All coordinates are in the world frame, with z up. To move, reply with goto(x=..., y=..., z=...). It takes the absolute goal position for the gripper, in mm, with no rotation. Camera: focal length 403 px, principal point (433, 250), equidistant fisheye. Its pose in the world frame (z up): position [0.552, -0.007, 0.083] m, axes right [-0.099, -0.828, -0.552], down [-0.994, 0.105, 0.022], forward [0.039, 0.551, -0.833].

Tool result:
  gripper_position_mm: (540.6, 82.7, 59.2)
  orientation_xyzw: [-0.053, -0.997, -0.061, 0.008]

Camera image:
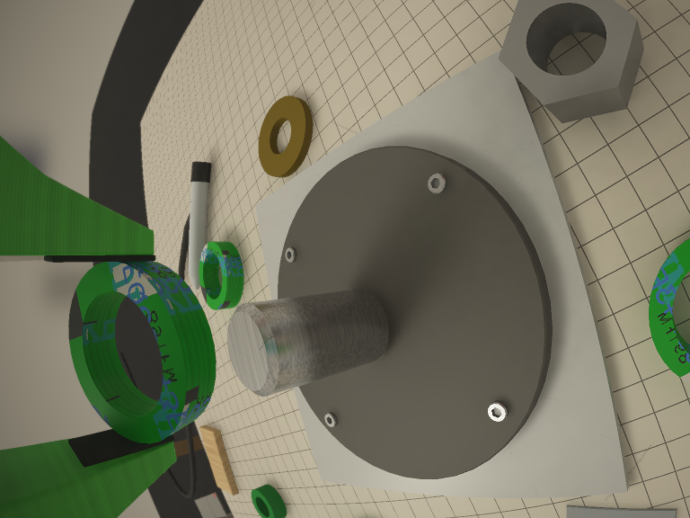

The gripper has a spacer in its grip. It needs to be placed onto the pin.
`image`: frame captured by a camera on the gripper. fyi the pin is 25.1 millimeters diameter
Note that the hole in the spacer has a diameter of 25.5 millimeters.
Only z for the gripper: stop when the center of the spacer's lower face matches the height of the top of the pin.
goto(x=540.6, y=82.7, z=32.6)
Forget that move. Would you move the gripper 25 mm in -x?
goto(x=515.6, y=82.7, z=59.2)
